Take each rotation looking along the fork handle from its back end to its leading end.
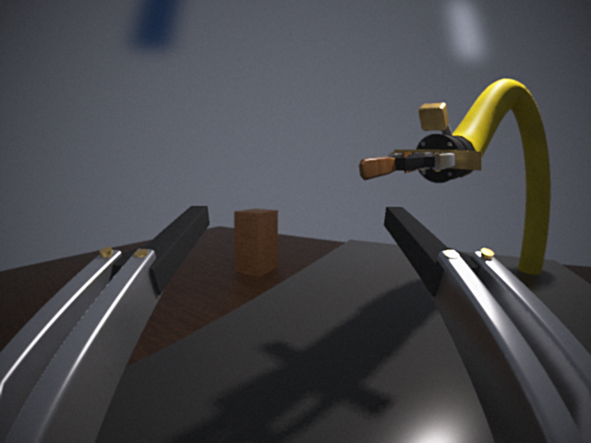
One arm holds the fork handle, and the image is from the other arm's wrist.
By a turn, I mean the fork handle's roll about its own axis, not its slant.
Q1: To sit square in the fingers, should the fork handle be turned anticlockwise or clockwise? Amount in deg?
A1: 5 degrees anticlockwise
